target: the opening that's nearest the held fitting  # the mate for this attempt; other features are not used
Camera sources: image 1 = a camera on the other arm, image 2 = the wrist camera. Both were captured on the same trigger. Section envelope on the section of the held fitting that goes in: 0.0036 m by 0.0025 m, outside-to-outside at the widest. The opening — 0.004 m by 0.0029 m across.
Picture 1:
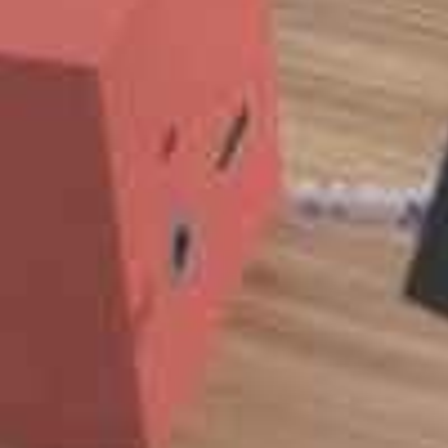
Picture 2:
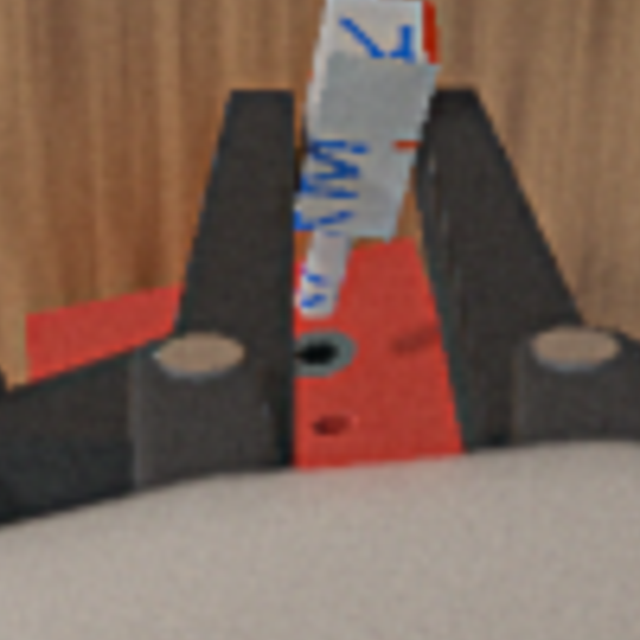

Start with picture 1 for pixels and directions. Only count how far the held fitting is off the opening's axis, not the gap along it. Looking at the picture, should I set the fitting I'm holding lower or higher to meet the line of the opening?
higher

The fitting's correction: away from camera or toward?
Toward the camera.

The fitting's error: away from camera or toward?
Away from the camera.

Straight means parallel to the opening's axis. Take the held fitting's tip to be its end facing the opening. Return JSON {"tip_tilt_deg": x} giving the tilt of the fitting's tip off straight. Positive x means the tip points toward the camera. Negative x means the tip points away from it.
{"tip_tilt_deg": -22}

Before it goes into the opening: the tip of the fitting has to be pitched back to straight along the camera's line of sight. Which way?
Toward the lens
